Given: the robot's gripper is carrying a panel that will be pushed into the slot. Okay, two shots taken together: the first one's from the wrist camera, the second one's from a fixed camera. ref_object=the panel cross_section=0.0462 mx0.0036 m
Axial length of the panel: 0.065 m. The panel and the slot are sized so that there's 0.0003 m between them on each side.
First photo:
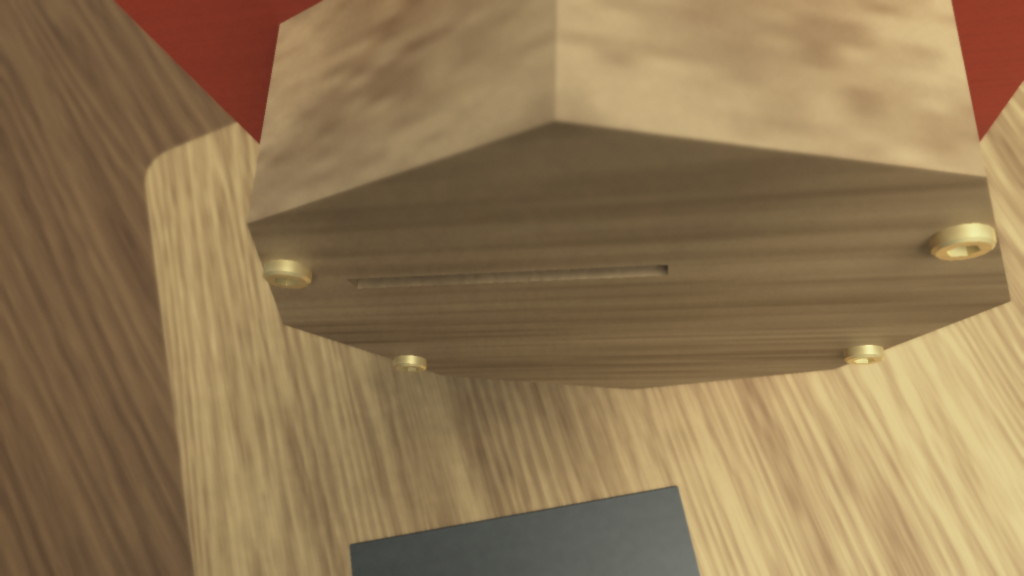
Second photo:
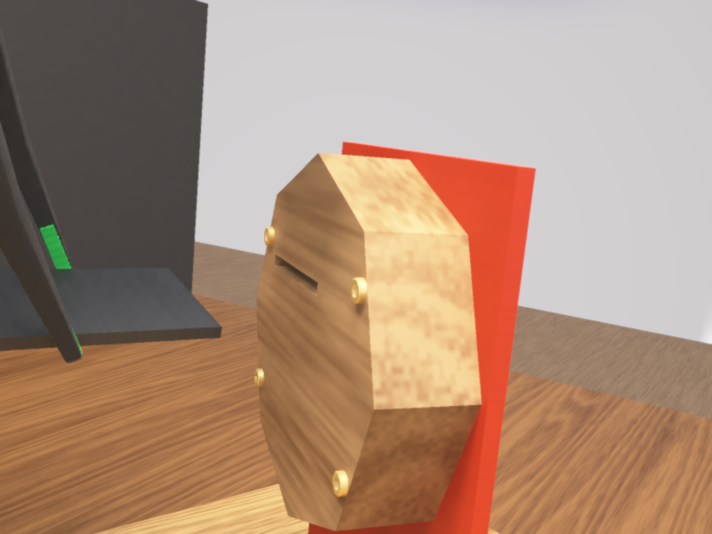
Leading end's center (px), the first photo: [514, 515]
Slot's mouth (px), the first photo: [503, 277]
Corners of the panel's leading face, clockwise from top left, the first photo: [349, 543], [677, 484], [673, 488], [355, 545]
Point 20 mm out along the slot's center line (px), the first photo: [497, 415]
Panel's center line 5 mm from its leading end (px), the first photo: [521, 552]
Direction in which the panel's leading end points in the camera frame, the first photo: [-0.17, -0.91, 0.38]
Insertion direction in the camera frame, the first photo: [0.03, -0.94, 0.34]
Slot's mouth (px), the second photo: [294, 273]
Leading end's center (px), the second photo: [192, 300]
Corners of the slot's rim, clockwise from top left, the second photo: [275, 254], [317, 282], [316, 296], [274, 265]
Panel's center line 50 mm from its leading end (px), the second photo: [21, 305]
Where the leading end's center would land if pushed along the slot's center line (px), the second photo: [293, 301]
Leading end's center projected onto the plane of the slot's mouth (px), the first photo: [521, 297]

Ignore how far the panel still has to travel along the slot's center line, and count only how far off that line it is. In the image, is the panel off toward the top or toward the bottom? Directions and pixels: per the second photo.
Bottom

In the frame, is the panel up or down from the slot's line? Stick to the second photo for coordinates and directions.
It's down from the line in the frame.

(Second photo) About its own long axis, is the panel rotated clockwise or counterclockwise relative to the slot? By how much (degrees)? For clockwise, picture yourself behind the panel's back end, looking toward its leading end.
Clockwise, 10°

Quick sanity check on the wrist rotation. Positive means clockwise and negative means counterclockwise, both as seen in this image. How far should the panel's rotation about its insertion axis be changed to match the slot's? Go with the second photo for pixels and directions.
-10°

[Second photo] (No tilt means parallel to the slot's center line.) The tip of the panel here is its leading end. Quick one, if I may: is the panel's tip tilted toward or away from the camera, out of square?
Away

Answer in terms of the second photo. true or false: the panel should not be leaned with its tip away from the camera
true

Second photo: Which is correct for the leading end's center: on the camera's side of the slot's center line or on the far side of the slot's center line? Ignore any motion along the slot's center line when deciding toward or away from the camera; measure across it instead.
Far side

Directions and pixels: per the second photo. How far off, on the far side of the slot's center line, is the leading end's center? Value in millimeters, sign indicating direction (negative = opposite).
1.0

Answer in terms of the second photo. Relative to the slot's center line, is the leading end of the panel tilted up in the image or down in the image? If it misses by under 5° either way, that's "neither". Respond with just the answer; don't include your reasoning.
neither

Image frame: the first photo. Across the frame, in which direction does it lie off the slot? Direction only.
right

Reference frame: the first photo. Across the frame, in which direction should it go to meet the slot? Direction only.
left
